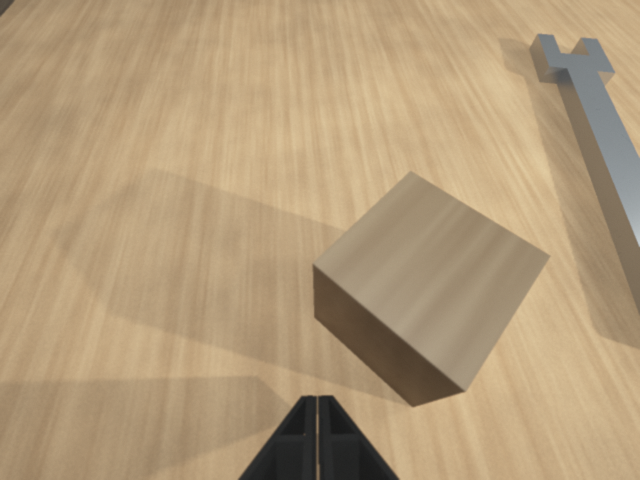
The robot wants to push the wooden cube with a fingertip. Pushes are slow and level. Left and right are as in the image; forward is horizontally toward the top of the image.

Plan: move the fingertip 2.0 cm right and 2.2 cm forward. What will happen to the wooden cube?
It slides along with almost no turn.
